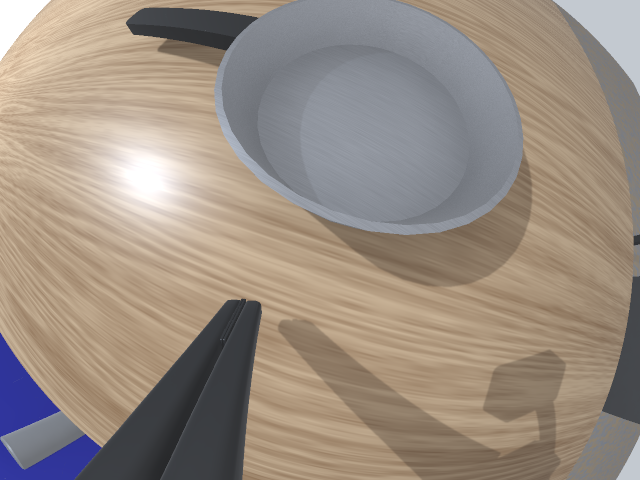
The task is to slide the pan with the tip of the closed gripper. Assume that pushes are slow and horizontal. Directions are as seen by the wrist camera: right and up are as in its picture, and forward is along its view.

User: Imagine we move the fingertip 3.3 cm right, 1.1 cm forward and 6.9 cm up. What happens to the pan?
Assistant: It slides along with almost no turn.
